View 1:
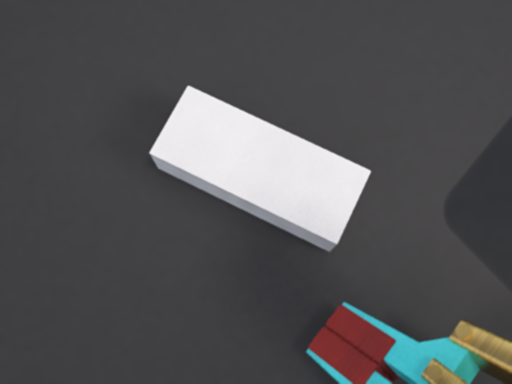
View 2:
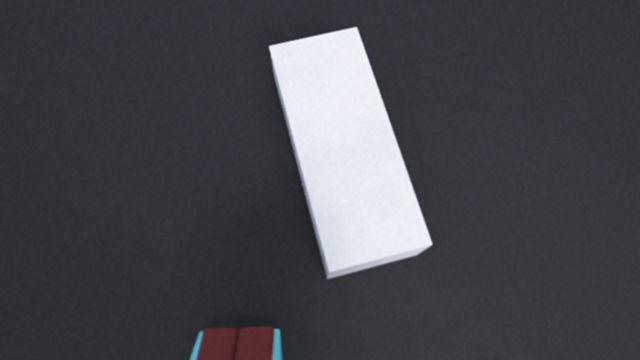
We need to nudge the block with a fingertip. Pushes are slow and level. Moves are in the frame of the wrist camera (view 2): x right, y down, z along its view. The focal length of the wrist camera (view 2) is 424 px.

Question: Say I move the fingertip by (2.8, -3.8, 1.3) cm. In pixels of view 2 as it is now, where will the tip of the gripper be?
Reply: (340, 208)

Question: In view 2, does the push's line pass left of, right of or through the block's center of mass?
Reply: Right of it

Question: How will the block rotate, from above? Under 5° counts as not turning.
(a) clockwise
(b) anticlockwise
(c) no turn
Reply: b

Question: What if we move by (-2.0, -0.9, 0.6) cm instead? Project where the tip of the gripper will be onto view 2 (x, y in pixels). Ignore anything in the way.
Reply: (179, 309)

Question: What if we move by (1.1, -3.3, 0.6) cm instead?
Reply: (283, 226)

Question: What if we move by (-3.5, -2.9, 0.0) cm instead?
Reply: (119, 243)
